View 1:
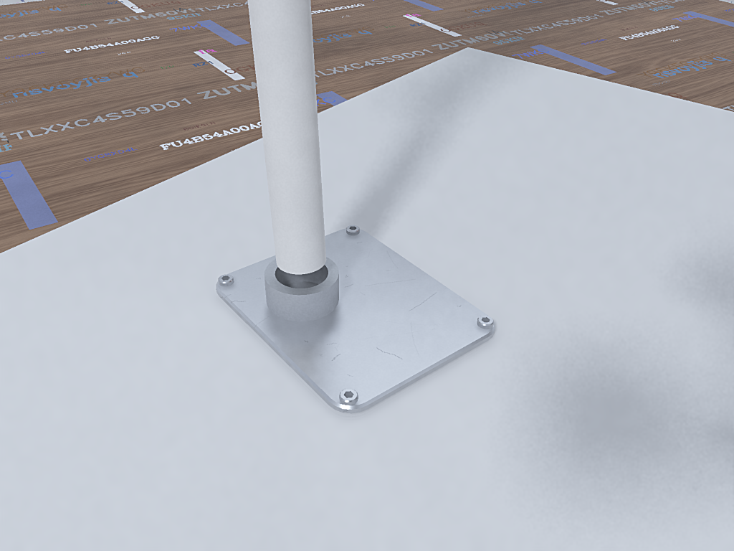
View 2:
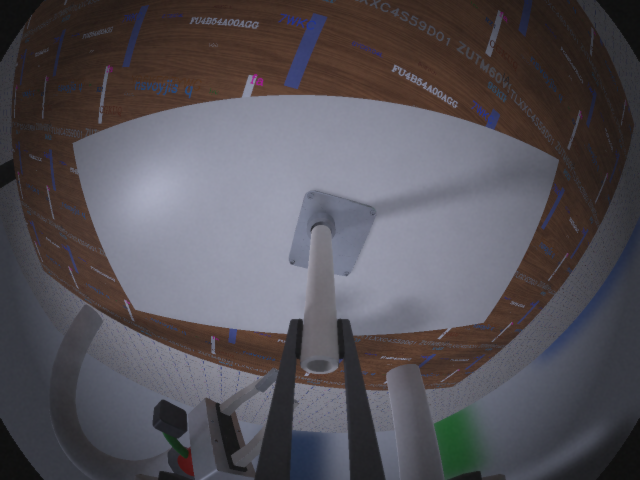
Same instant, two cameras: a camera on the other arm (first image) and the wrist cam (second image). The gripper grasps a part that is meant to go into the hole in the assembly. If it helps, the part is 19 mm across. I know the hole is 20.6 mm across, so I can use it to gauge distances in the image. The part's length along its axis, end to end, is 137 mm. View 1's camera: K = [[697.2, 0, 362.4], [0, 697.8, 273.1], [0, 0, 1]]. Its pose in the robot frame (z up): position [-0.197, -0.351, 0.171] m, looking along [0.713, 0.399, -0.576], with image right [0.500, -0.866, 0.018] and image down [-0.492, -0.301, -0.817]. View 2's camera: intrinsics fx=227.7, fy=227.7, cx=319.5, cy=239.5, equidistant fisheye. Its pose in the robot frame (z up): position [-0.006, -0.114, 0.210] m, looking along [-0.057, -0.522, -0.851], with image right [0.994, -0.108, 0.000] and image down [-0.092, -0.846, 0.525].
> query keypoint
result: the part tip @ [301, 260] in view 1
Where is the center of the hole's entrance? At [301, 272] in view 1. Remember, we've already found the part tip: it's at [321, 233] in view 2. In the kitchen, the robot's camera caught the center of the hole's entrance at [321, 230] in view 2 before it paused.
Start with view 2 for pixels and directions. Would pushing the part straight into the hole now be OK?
No. Swing the part's tail end 2° away from the camera, pivoting on its leading end. Then slide it straight in.

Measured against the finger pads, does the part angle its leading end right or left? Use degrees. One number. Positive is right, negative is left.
1

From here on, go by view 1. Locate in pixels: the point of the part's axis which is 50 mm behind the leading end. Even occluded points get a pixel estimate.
[290, 137]

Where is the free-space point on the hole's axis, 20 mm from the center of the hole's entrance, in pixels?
[299, 228]

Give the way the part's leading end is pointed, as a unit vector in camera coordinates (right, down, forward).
[0.02, 0.83, 0.56]

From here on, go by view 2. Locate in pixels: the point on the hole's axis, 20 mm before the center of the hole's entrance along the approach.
[321, 241]

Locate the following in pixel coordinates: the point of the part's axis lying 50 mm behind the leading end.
[320, 264]

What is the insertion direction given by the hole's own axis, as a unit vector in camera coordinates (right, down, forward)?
[0.00, -0.52, 0.85]

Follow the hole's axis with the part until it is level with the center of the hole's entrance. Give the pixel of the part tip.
[321, 230]

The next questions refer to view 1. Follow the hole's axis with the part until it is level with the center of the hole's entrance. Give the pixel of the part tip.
[301, 272]
